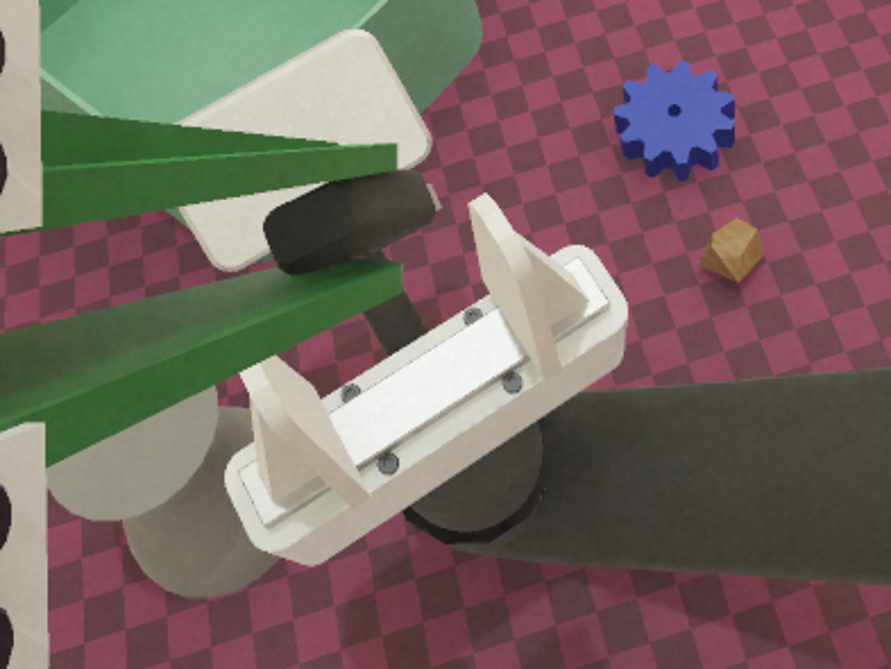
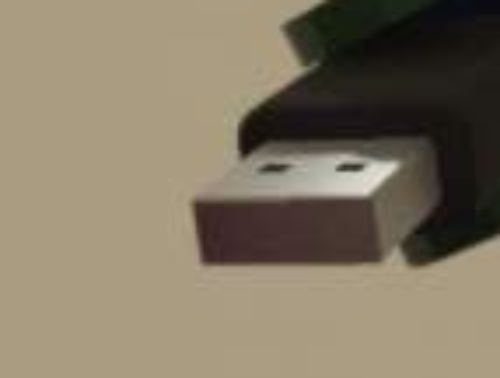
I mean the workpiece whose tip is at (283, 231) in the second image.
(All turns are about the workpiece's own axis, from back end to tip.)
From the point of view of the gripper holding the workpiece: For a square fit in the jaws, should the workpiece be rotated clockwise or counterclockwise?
Clockwise

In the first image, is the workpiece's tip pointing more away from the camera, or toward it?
Away
